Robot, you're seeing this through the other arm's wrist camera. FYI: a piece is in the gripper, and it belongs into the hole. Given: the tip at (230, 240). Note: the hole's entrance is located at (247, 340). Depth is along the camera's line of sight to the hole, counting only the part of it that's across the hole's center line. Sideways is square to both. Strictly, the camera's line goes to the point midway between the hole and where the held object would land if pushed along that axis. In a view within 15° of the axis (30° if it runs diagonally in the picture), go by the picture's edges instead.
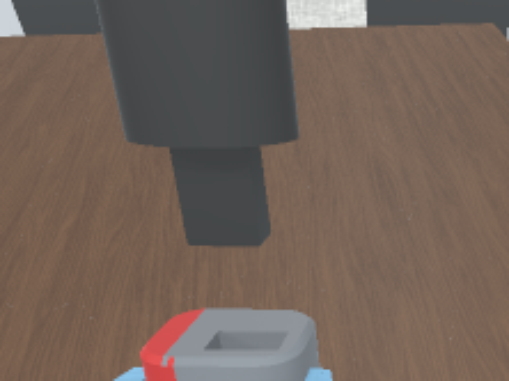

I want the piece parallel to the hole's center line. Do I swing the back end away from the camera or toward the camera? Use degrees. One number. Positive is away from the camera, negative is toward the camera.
0.0
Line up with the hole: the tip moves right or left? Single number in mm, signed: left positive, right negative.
-0.1
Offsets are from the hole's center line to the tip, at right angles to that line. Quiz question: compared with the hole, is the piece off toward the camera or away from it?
Away from it
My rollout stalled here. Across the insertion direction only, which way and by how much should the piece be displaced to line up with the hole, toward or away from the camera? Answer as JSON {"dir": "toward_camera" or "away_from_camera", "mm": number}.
{"dir": "toward_camera", "mm": 2.3}
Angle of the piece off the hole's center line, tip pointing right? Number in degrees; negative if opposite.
0.0
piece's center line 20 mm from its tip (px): (211, 114)
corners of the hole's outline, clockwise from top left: (218, 331), (288, 331), (278, 350), (203, 349)
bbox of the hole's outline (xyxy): [203, 331, 288, 350]
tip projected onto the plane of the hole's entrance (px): (245, 335)
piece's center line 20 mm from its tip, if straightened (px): (211, 114)
